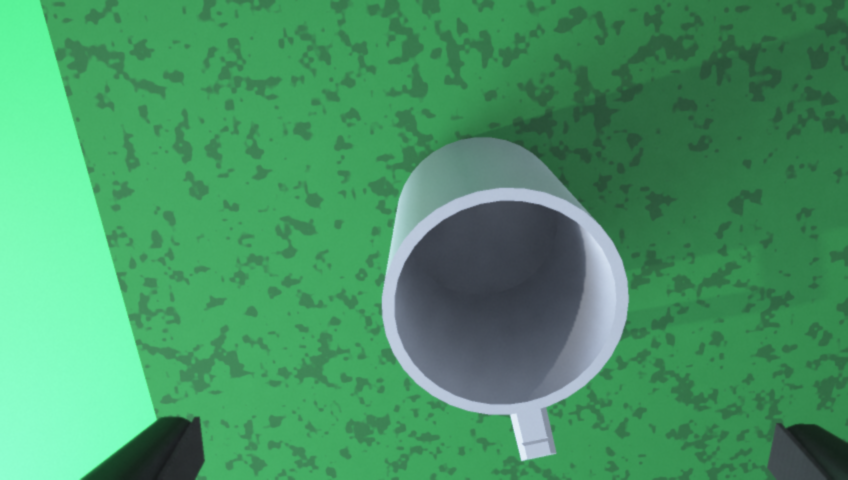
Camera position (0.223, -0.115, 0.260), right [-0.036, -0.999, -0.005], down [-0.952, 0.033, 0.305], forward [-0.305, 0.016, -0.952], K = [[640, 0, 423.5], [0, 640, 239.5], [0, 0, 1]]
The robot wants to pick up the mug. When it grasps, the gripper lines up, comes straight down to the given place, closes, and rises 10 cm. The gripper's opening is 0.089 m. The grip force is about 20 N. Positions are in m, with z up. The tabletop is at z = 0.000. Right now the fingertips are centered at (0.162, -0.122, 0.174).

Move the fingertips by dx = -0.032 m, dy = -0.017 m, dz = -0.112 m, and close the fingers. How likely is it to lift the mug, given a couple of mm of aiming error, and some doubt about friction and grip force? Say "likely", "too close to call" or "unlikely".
likely

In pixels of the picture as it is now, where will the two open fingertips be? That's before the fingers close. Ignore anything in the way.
(375, 319) and (638, 322)

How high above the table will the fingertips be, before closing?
0.062 m
